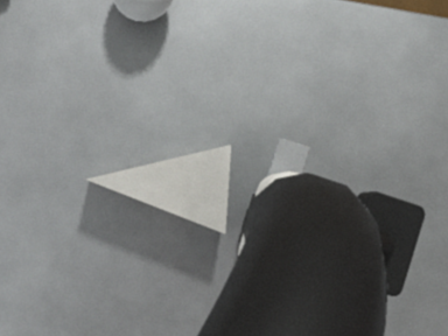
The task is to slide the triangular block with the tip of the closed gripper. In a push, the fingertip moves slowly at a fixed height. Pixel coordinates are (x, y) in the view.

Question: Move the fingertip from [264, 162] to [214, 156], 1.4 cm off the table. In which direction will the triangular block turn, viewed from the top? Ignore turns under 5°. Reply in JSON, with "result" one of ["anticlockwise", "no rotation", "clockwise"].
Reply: {"result": "anticlockwise"}
